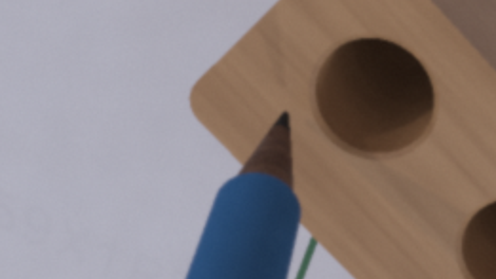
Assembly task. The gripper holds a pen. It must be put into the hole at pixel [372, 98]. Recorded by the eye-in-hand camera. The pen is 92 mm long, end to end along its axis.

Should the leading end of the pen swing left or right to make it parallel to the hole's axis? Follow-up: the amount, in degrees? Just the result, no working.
right, 10 deg

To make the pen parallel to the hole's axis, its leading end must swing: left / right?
right

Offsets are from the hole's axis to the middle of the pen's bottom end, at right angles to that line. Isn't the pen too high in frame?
No

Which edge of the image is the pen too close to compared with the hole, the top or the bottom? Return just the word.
bottom

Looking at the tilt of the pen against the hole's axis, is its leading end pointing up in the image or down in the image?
up

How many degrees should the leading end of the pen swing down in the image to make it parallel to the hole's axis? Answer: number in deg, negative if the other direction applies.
+7
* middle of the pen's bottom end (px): (285, 114)
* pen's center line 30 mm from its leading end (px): (249, 238)
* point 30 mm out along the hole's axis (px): (309, 189)
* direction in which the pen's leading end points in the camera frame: [0.02, -0.50, 0.86]
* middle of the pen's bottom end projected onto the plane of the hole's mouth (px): (291, 108)
